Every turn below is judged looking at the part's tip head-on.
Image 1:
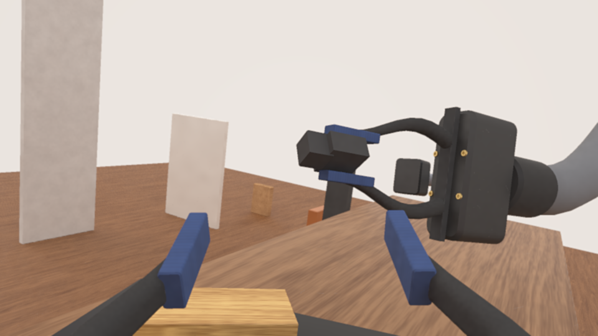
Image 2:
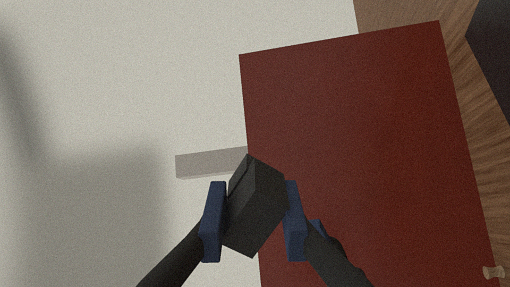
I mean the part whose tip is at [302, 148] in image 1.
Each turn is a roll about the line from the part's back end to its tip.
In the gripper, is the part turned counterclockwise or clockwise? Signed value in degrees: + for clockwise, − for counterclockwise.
-32
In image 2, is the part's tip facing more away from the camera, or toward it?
away
